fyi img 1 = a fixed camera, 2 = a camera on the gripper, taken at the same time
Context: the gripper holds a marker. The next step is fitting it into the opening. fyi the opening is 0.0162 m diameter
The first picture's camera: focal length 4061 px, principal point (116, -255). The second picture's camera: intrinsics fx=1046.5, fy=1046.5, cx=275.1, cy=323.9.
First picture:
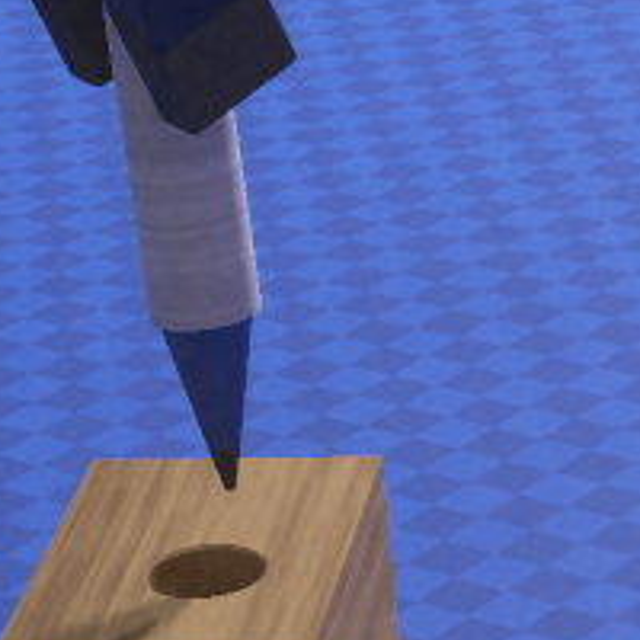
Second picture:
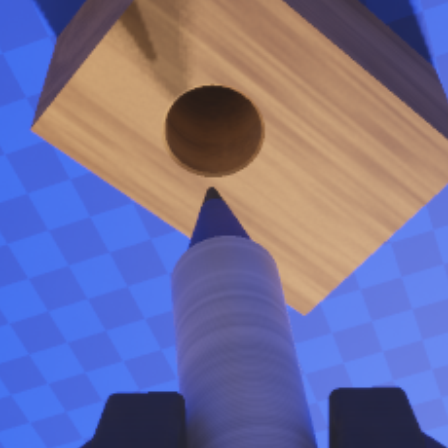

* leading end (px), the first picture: (230, 488)
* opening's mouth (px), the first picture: (205, 570)
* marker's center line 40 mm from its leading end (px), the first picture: (190, 209)
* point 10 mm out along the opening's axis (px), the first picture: (197, 503)
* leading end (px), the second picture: (211, 191)
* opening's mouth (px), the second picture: (213, 131)
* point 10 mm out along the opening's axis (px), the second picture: (213, 161)
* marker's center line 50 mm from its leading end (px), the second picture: (242, 396)
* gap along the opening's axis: 11 mm
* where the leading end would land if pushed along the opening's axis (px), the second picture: (211, 158)
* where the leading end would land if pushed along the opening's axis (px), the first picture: (238, 561)

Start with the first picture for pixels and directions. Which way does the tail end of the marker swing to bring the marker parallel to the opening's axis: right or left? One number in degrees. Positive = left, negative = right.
-2

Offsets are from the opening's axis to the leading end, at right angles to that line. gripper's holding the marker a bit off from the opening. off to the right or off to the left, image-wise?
to the right

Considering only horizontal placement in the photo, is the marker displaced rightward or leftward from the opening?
It's displaced rightward.

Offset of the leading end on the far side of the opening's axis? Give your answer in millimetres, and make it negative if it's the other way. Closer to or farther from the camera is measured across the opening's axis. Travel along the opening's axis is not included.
+2

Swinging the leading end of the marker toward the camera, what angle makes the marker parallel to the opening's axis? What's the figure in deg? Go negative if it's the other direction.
-4

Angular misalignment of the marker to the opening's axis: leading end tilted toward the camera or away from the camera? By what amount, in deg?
toward, 4°

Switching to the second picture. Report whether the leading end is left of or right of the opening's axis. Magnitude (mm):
0 mm

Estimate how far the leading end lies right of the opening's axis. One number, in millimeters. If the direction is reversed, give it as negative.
0
